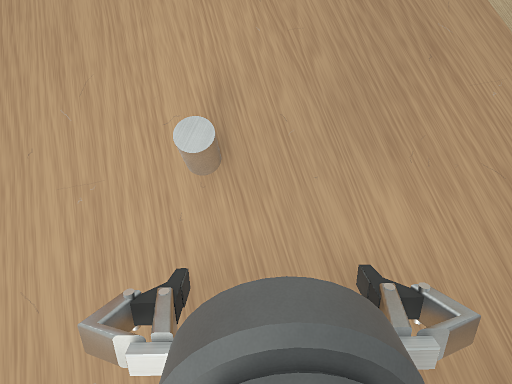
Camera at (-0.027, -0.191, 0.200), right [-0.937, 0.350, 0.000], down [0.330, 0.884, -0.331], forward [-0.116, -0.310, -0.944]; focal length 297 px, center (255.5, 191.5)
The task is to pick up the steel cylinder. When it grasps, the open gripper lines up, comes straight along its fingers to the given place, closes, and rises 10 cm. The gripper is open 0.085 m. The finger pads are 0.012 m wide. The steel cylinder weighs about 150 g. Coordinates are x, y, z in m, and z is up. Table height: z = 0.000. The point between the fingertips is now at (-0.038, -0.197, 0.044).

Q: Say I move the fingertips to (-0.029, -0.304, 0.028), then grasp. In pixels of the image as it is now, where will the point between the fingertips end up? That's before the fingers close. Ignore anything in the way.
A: (199, 126)

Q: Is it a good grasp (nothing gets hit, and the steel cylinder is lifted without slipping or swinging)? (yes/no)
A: yes

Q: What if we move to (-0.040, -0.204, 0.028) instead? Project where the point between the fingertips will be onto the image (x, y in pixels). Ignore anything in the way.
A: (270, 264)

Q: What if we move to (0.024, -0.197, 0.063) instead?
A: (138, 327)

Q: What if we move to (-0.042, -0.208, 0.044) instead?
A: (272, 252)

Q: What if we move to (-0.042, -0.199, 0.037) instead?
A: (276, 269)

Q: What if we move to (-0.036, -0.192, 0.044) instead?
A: (271, 287)

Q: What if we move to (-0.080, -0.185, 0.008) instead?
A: (338, 273)
